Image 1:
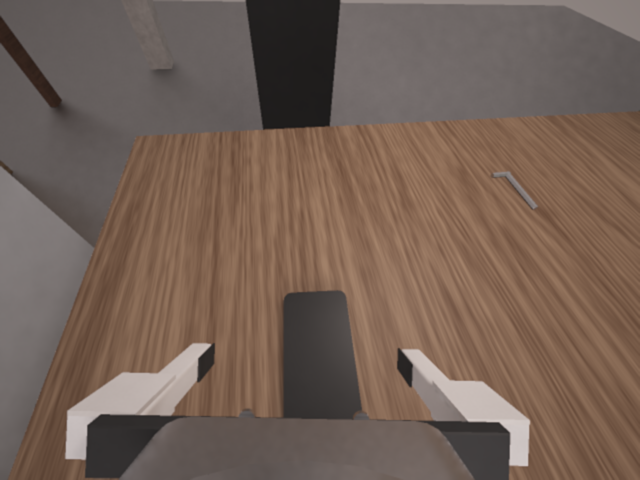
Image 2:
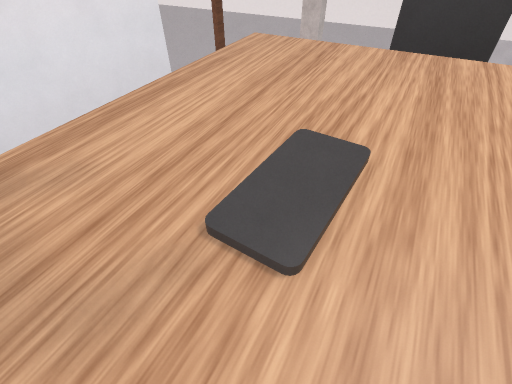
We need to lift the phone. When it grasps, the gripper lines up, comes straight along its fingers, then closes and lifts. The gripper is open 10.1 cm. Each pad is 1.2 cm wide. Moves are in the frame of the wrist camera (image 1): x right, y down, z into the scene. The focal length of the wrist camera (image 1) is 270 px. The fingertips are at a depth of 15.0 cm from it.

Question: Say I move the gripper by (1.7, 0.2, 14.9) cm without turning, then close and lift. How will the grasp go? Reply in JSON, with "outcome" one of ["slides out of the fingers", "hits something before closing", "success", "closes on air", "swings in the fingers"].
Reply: {"outcome": "slides out of the fingers"}

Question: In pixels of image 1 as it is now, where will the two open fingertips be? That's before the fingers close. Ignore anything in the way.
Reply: (282, 298) and (373, 301)

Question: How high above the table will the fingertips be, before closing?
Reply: 1.2 cm
